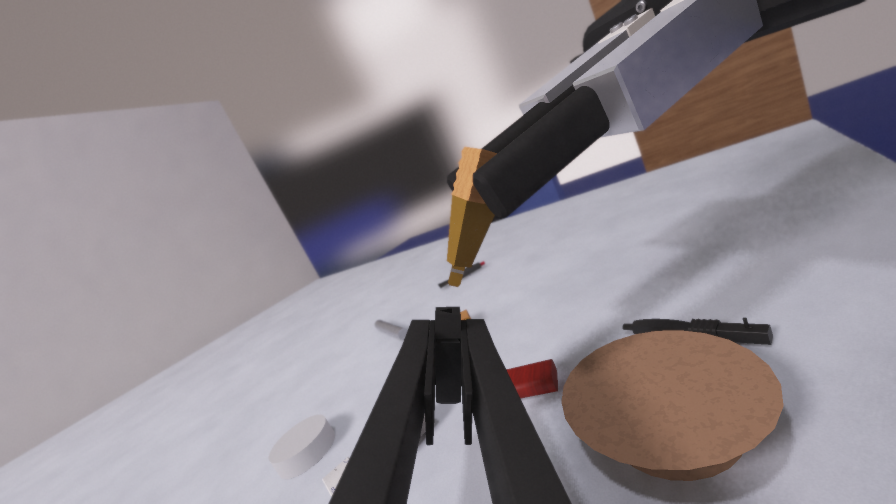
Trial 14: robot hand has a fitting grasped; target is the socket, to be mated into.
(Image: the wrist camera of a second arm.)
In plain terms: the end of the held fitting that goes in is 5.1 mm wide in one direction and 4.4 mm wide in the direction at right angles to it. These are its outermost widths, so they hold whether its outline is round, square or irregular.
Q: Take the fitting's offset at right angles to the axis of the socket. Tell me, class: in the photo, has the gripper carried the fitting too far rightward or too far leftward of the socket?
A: It has carried it too far rightward.

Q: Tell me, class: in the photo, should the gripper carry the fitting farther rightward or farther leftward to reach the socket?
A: It should carry it farther leftward.

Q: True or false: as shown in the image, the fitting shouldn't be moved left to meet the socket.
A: False

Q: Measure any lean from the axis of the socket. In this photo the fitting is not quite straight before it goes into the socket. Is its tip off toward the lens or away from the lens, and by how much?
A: Away from the lens, 3.0°

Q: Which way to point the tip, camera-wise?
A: Toward the camera.

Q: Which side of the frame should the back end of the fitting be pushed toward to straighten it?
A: Left

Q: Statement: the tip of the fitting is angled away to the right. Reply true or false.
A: false

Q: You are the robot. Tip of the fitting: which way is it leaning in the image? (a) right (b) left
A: b

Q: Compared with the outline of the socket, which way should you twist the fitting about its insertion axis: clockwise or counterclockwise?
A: Twist it clockwise.

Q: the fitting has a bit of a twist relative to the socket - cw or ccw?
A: ccw

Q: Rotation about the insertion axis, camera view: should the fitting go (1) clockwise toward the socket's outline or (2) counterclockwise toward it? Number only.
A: 1
